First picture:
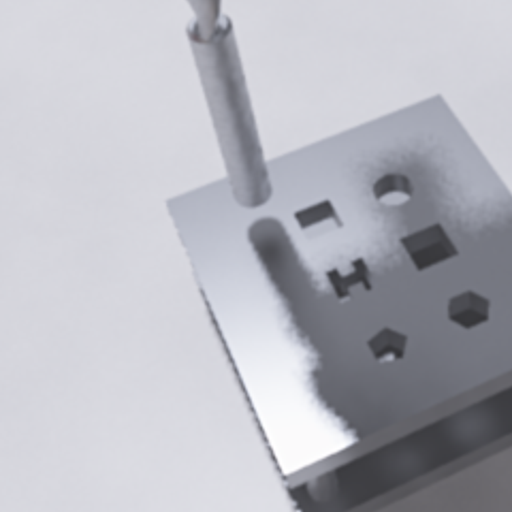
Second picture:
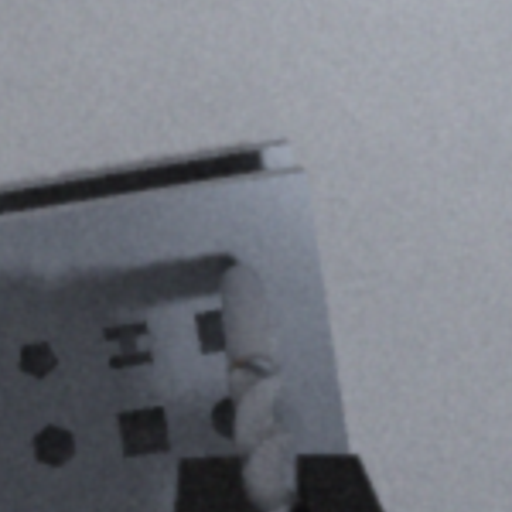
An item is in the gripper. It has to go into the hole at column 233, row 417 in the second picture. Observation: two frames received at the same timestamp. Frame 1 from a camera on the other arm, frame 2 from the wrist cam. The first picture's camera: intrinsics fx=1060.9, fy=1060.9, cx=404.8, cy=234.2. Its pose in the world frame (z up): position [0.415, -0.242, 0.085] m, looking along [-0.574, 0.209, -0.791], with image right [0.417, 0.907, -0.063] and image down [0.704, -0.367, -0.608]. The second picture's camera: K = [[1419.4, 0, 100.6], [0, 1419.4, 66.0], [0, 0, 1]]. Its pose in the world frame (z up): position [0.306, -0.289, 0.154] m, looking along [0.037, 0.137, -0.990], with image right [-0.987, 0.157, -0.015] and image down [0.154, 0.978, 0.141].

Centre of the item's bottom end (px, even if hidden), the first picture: (253, 194)
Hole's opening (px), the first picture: (393, 189)
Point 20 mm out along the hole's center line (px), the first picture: (383, 108)
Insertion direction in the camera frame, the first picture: [0.06, 0.61, 0.79]
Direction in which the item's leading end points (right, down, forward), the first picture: [0.04, 0.58, 0.81]
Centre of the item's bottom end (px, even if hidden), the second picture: (241, 284)
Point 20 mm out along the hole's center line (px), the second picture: (244, 472)
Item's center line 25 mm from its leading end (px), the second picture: (249, 342)
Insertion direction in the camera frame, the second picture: [0.01, -0.14, 0.99]
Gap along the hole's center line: 7.3 mm
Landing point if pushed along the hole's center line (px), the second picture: (237, 270)
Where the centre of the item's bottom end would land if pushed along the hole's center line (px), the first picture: (260, 221)
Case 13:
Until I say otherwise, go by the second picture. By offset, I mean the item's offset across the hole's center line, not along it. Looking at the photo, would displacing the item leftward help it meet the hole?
Yes
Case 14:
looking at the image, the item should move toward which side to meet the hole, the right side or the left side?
the left side
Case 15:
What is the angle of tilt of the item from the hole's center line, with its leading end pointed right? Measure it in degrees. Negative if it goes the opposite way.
+2
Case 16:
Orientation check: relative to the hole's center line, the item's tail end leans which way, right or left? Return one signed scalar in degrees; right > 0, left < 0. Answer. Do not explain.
-2
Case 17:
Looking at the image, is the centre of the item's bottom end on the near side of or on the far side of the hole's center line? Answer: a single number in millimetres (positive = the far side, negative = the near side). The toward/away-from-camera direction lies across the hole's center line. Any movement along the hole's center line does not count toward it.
-22.8
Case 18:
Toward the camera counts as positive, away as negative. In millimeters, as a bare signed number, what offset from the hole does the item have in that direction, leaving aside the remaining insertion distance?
22.8
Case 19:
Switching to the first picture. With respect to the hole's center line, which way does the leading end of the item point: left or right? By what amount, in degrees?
1° left
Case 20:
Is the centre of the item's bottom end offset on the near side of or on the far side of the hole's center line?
Near side
